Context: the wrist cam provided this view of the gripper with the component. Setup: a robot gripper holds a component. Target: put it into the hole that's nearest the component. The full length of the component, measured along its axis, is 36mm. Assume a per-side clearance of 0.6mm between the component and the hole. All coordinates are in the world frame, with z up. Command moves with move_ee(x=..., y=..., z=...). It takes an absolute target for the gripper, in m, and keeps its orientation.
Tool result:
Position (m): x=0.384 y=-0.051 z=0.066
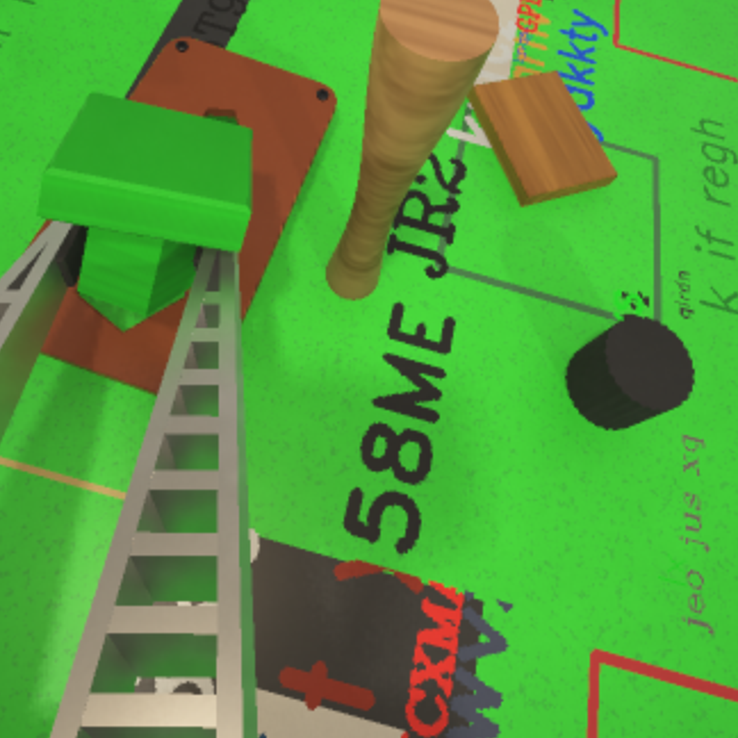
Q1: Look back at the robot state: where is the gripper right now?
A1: x=0.384 y=-0.051 z=0.066
